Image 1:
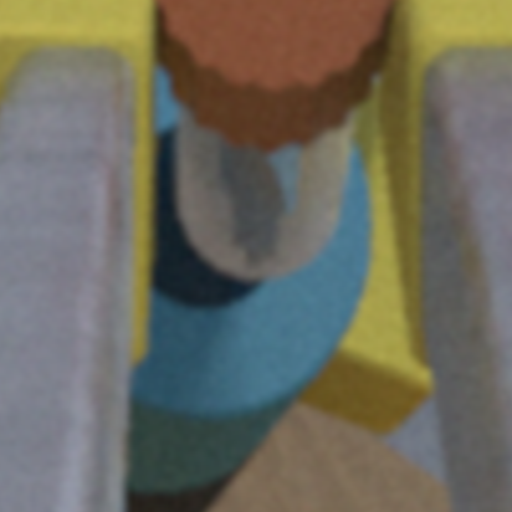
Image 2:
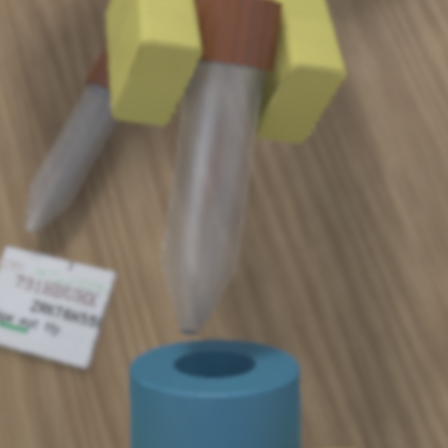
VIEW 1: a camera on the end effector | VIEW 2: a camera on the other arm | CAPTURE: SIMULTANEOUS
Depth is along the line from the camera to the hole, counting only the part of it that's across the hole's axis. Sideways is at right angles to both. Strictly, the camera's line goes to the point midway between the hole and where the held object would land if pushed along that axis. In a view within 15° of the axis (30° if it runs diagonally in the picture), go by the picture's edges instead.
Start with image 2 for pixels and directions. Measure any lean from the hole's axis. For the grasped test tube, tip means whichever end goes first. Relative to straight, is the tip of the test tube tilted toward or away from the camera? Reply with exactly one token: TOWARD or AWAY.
TOWARD
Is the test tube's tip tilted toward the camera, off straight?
Yes.
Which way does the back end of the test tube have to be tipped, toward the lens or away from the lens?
Toward the lens
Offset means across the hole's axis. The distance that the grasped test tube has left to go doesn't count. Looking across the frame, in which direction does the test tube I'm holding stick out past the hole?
To the left.
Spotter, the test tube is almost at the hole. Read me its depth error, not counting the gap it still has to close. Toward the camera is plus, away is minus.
-1 mm
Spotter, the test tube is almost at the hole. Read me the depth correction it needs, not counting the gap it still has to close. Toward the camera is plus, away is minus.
+1 mm
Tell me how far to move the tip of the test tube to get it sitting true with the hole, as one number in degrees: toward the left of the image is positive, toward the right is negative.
-9°
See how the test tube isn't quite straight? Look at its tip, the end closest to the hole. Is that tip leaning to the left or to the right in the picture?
Left
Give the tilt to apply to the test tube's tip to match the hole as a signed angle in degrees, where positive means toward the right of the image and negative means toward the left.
+9°
